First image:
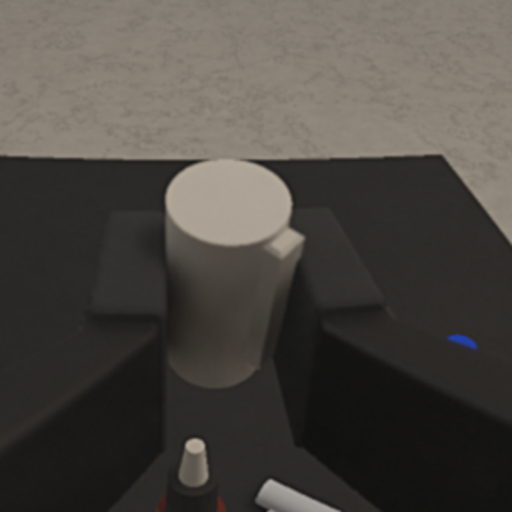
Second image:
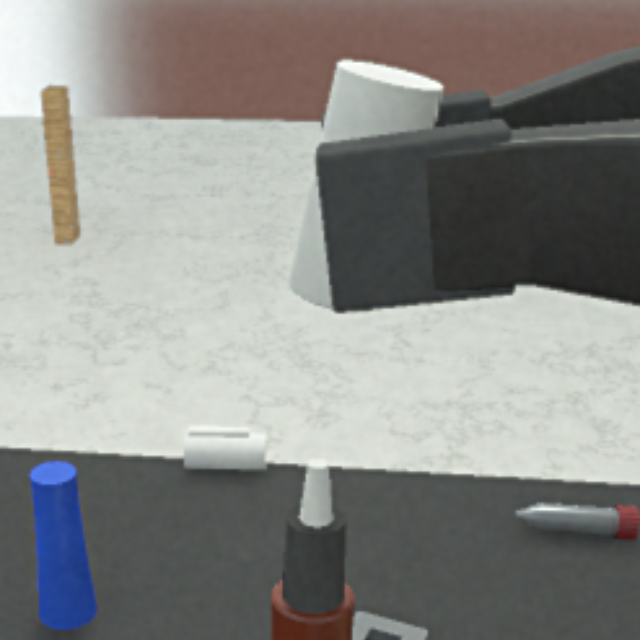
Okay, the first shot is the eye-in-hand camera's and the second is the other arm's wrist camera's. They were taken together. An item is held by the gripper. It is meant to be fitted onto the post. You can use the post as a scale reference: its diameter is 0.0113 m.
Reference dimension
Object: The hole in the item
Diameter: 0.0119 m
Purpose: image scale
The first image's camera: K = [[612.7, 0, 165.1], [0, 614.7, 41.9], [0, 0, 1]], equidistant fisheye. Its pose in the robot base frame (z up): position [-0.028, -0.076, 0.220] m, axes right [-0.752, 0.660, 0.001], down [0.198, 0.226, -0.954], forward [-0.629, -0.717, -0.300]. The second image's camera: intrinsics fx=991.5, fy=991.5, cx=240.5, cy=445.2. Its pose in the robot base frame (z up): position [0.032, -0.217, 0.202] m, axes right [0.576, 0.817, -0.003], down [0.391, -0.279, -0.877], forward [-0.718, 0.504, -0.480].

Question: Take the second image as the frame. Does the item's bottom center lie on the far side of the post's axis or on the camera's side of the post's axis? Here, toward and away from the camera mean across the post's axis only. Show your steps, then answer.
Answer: The second image: bottom at (334, 293), post at (318, 463)
The first image: bottom at (214, 348), post at (195, 446)
Let g be the gap along the axis, d the offset away from the second image's camera, and s the offset to the right in the second image
s ≈ 1.5 mm
In the second image it looks 26.2 mm out along the axis: 0.87 g + 0.49 d = 26.2
In the first image it looks 2.1 mm across the axis (right is positive): 1.0 d + 0.09 s = 2.1
Solving: g = 29.0 mm, d = 2.0 mm
=> far side
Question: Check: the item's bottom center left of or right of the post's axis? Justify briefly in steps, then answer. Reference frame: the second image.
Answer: Bottom at (334, 293), post at (318, 463)
Gap along the axis ≈ 29.0 mm
Pushed straight on, it lands at (327, 457)
Its miss has a component of 8.8 px right
Scale that way ≈ 6.01 px/mm
Offset = 8.8 / 6.01 = 1.5 mm
=> right
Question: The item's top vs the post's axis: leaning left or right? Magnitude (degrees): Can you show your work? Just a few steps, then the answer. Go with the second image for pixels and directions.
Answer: Bottom at (334, 293)
30 mm back along its center line: (385, 92)
If it were straight, that would be at (343, 88)
The difference has a component of 42.0 px right
At about 7.24 px/mm, that's 42.0 / 7.24 = 5.8 mm
Its top leans asin(5.8 / 30) = 11° that way, so its bottom points left
=> right, 11 degrees
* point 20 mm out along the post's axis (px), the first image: (198, 379)
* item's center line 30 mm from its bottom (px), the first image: (227, 213)
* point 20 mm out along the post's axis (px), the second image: (322, 351)
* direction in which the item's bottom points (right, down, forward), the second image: [-0.19, 0.85, 0.49]
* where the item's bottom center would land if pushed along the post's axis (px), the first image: (206, 451)
